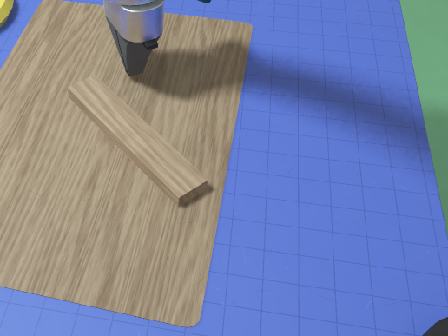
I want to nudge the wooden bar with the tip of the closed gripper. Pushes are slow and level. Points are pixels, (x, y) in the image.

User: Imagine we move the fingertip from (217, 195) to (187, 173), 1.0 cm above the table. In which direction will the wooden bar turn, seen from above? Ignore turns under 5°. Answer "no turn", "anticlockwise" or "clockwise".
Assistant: no turn
